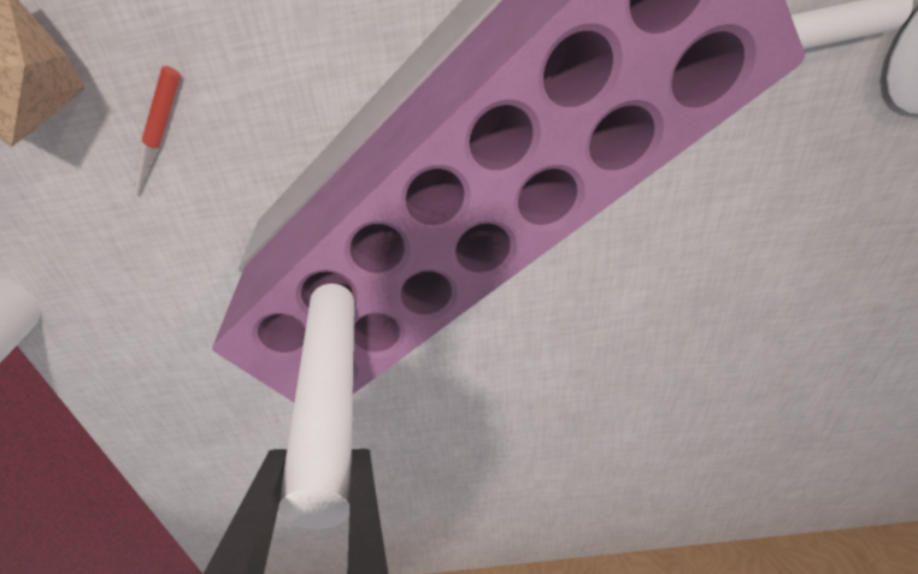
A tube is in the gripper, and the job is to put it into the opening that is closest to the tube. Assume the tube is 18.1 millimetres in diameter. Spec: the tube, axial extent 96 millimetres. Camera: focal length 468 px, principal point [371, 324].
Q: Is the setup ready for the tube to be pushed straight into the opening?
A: Not yet. Move the tube 2.6 mm left. Then slide it straight in.

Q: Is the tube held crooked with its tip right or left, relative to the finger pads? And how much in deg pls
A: 0 degrees

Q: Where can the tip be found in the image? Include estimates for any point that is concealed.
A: [332, 301]

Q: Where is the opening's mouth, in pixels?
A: [326, 296]

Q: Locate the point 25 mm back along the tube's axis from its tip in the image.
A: [329, 338]

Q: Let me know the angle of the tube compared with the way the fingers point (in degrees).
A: 21

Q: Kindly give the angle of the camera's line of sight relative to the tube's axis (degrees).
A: 34

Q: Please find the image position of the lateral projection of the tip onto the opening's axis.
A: [326, 298]

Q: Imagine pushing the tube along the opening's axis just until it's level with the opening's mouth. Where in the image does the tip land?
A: [332, 299]

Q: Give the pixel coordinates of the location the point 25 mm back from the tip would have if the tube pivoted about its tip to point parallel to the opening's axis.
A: [329, 338]
